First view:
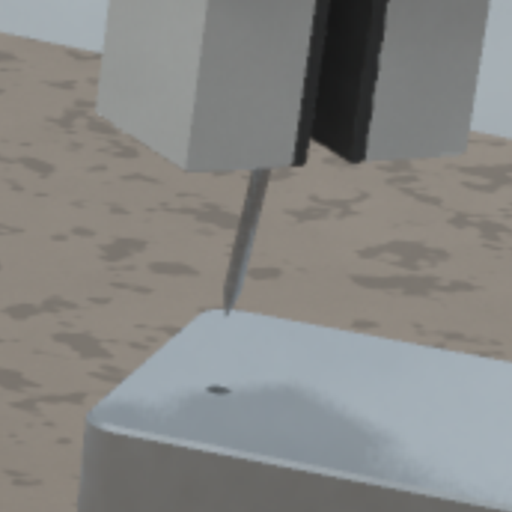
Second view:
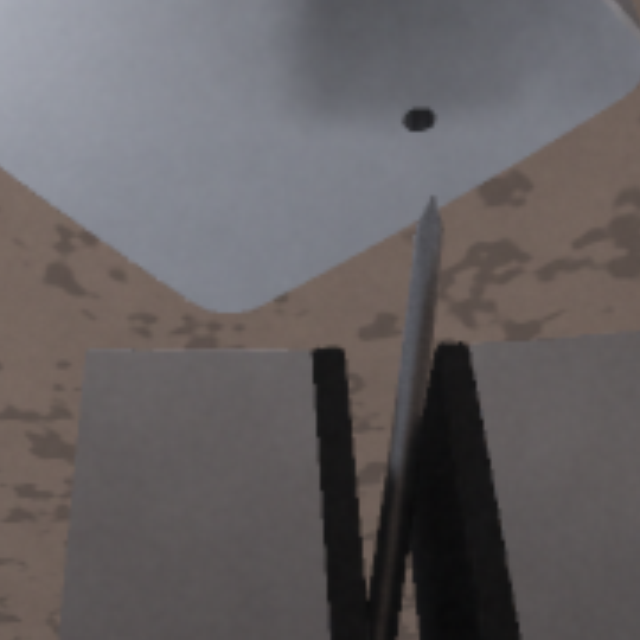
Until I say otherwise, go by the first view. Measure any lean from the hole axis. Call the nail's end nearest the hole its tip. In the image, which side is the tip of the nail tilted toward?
Left
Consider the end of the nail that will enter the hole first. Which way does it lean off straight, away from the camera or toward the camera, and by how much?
Toward the camera, 9°
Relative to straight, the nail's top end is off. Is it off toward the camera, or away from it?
away
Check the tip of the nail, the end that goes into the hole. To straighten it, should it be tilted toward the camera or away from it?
Away from it
